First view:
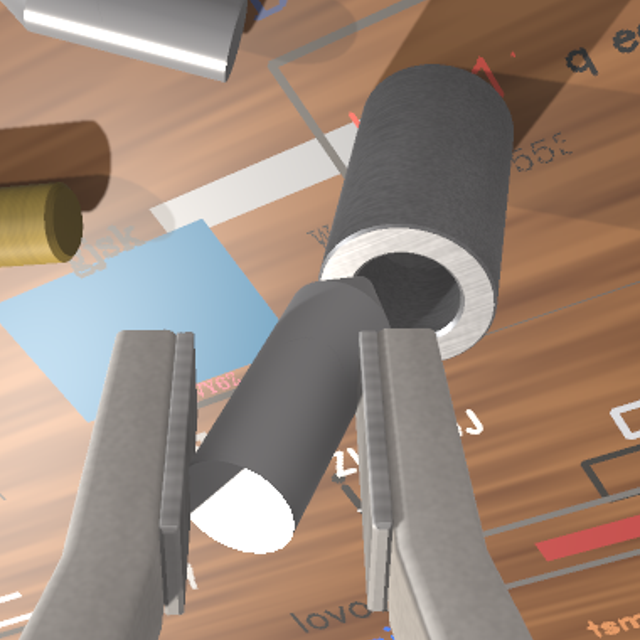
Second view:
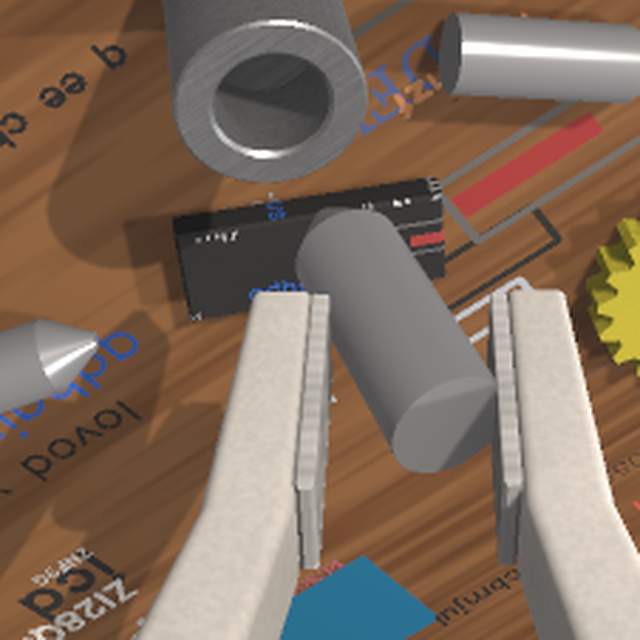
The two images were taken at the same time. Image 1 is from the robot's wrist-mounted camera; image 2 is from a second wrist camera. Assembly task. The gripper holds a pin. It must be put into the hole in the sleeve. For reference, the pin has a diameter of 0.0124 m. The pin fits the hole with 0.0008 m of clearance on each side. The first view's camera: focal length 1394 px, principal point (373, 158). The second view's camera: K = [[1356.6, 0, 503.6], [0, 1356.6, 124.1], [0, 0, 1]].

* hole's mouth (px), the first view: (406, 298)

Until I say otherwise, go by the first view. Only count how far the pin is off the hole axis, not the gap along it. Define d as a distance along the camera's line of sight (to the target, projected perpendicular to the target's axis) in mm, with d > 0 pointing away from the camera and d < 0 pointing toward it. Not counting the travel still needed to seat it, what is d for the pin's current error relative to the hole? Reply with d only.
-9

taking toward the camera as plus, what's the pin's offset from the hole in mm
+9 mm
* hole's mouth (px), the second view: (272, 106)
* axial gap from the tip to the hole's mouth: 10 mm
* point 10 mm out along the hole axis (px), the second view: (281, 153)
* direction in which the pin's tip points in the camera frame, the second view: [-0.44, -0.52, 0.74]
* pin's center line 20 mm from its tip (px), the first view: (298, 396)
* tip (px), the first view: (362, 285)

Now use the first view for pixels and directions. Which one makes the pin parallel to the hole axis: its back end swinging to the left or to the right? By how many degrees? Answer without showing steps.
12° right

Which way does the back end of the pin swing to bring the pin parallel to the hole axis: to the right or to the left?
right
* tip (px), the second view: (325, 217)
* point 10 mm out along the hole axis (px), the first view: (396, 350)
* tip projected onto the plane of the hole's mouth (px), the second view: (314, 168)
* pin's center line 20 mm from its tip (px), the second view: (388, 322)
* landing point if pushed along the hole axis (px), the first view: (373, 233)

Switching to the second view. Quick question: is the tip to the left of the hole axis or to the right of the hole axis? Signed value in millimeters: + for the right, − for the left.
3

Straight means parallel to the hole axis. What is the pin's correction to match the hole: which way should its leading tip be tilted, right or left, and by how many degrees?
Right, 12 degrees

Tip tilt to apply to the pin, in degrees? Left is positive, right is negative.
-12°
